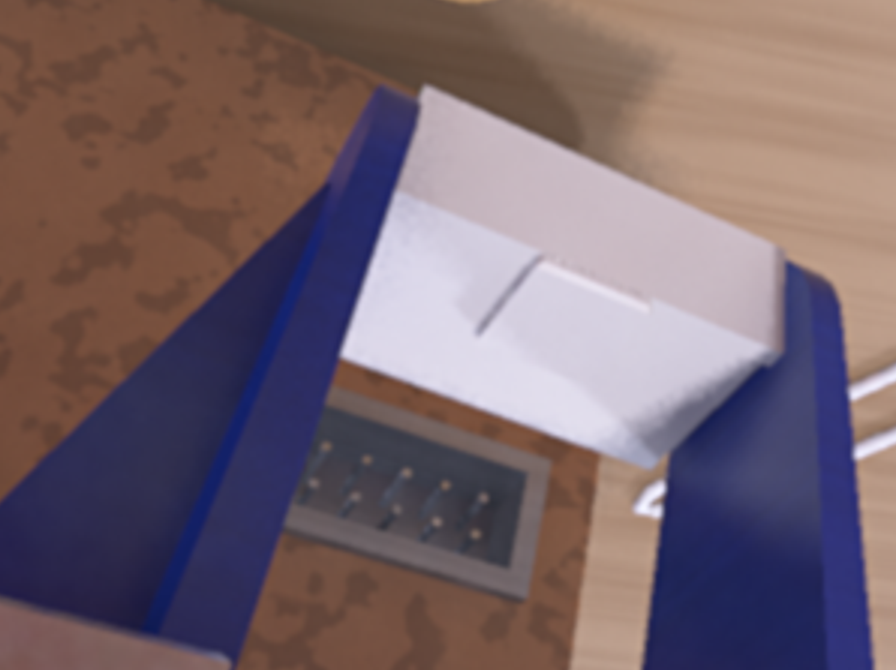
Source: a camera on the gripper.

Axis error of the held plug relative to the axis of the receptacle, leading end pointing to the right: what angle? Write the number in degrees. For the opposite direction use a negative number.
-1
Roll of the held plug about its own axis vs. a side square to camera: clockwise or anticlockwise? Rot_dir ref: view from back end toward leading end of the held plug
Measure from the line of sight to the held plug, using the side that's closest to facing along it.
Anticlockwise
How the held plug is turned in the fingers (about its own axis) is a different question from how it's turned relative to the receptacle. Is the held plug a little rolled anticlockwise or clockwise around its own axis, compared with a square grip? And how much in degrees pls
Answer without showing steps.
0 degrees
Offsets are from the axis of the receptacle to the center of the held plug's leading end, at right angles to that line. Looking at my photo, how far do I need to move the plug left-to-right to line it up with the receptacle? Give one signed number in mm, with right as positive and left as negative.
-3.3 mm
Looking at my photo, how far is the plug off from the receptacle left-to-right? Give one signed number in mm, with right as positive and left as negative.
+3.3 mm
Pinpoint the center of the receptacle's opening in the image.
(367, 470)
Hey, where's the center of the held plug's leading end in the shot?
(494, 359)
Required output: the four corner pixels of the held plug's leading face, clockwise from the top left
(336, 244), (659, 372), (648, 471), (298, 343)
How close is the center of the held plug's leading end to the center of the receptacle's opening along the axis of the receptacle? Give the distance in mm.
24.3 mm
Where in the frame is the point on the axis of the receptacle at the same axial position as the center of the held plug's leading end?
(463, 338)
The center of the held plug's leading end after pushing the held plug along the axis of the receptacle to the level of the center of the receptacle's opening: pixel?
(395, 488)
